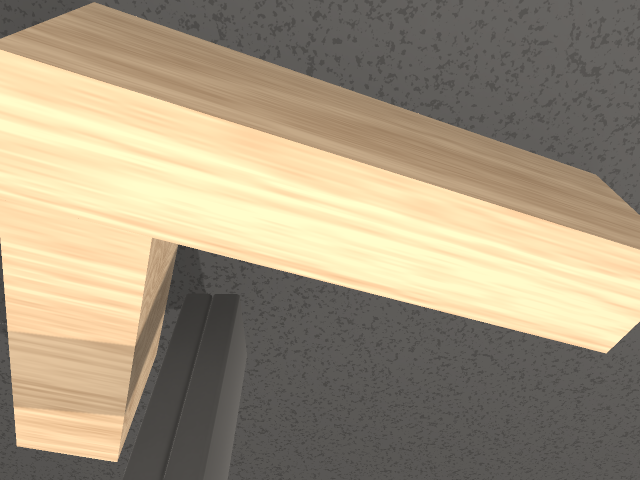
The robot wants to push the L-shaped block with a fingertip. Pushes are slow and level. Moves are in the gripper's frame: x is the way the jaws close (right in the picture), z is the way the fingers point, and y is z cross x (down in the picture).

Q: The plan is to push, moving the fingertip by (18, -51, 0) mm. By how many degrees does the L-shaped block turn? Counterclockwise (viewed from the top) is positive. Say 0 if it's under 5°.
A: 0

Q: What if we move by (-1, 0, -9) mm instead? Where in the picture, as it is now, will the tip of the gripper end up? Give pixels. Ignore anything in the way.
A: (205, 353)

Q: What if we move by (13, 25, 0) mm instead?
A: (278, 391)
